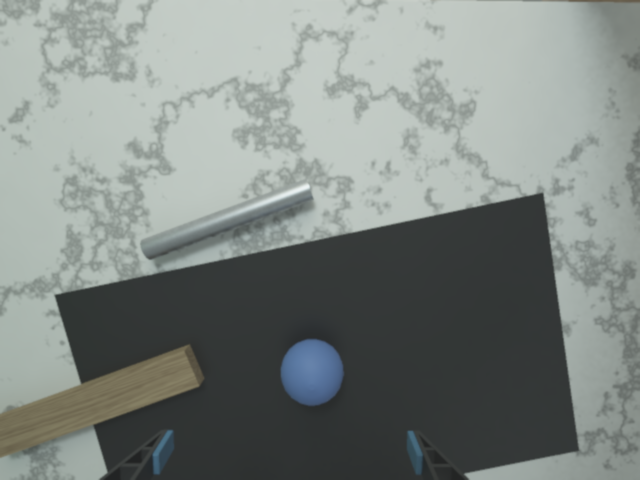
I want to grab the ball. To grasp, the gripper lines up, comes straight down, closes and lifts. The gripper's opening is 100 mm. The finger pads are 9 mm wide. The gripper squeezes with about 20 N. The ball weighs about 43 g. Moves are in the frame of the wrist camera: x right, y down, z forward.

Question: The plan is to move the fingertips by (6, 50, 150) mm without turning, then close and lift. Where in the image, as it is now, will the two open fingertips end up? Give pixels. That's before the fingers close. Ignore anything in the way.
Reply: (251, 402) and (371, 403)

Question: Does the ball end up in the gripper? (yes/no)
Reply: no

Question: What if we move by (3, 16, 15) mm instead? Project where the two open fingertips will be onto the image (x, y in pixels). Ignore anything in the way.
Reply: (193, 454) and (405, 455)

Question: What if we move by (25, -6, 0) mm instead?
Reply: (232, 425) and (464, 426)

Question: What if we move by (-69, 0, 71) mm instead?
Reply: (107, 377) and (268, 378)

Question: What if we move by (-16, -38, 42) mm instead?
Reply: (175, 327) and (359, 328)

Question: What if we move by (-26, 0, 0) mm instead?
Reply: (114, 439) and (347, 439)
